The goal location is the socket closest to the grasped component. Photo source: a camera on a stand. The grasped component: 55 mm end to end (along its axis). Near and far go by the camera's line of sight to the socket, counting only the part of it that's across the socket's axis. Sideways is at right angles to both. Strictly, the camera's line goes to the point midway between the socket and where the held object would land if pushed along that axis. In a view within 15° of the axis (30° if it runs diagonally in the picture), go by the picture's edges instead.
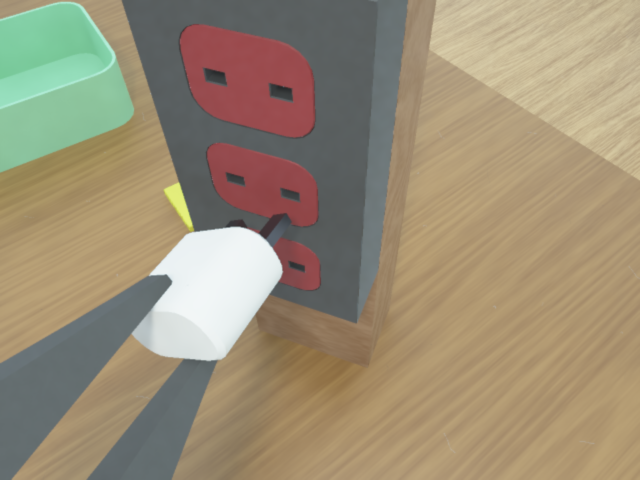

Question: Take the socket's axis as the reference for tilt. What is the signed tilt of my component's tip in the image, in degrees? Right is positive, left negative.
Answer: 6.8°

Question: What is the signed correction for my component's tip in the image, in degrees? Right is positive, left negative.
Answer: -6.8°

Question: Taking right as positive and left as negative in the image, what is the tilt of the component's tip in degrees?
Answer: 6.8°

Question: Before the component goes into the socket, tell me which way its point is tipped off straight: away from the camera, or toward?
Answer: Away

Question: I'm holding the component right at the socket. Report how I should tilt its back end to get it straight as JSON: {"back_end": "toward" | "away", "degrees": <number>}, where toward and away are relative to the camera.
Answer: {"back_end": "away", "degrees": 3.7}

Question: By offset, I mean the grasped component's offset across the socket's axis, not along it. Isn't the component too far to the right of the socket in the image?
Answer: Yes

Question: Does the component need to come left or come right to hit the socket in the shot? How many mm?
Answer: Left, 6 mm

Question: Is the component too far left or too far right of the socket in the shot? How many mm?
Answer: Right, 6 mm

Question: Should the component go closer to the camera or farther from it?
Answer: Closer

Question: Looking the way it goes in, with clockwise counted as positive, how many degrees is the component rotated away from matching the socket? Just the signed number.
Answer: -31.7

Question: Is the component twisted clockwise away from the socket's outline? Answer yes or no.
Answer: No
